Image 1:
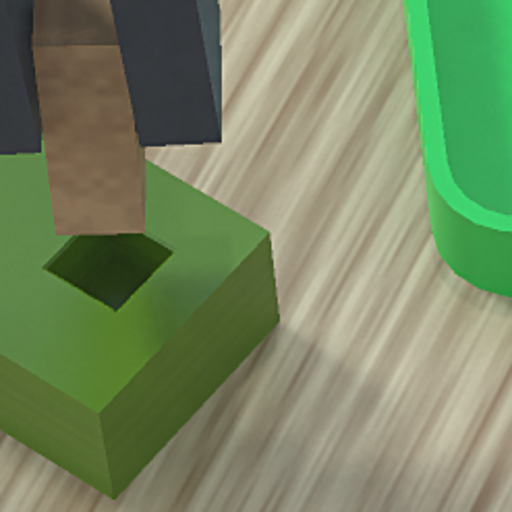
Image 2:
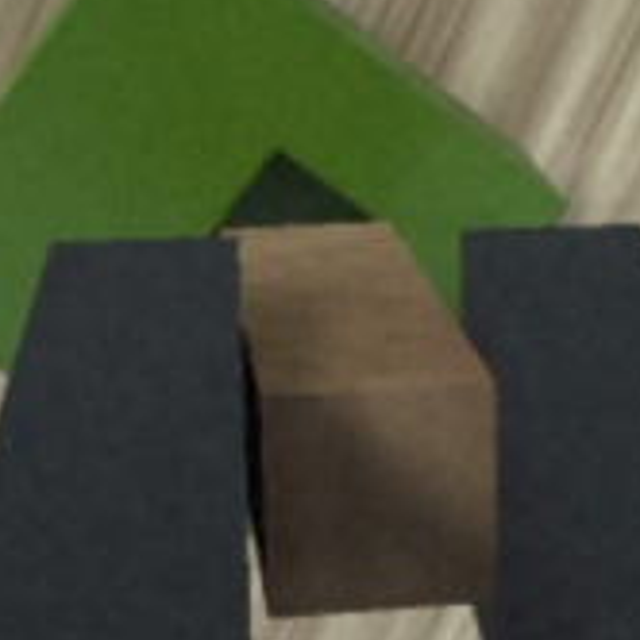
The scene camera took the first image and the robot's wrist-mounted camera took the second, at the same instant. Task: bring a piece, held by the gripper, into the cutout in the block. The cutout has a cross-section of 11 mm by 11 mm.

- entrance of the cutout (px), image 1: (109, 258)
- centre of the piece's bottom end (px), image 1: (101, 200)
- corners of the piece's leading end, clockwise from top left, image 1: (58, 167), (146, 165), (145, 233), (55, 235)
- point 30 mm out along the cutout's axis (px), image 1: (85, 110)
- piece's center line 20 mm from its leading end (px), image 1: (89, 93)
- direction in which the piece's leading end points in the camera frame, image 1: [-0.08, 0.61, 0.78]
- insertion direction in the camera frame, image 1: [-0.05, 0.58, 0.81]
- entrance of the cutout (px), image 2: (294, 257)
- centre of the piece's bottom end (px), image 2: (307, 306)
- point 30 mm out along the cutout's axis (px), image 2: (328, 406)
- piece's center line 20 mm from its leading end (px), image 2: (344, 402)
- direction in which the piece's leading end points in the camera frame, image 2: [-0.15, -0.21, 0.96]
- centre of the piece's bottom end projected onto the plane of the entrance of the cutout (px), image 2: (296, 256)
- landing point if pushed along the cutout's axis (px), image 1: (111, 257)

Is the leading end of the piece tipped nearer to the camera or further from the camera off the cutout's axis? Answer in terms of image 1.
nearer

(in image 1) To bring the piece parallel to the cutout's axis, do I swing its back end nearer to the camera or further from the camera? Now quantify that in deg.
2° nearer

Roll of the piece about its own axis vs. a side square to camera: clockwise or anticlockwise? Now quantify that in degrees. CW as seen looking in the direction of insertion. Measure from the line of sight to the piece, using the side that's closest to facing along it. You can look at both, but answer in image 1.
6° clockwise

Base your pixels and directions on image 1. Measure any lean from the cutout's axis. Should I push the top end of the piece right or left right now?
Left

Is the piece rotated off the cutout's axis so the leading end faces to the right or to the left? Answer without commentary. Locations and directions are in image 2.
left

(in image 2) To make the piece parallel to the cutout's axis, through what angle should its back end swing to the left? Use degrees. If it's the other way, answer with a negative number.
2

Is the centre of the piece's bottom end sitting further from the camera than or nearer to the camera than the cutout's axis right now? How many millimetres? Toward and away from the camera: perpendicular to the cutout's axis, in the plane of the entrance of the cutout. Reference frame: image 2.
0 mm
